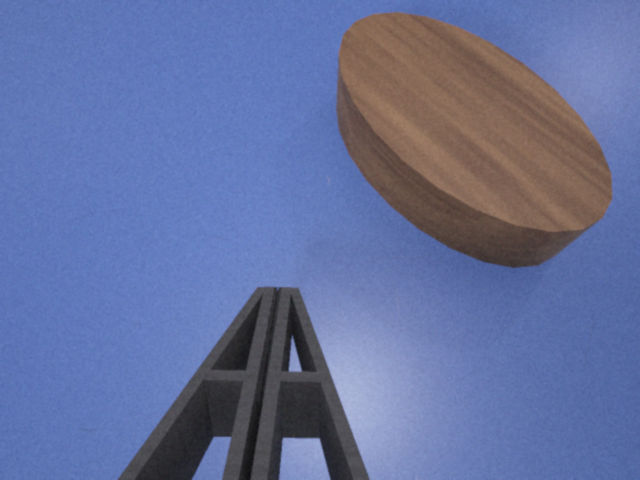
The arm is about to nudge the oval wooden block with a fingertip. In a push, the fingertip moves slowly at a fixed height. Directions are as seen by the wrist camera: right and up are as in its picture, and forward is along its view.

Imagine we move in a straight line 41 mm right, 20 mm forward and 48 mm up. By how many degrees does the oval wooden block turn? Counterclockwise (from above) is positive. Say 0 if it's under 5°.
-23
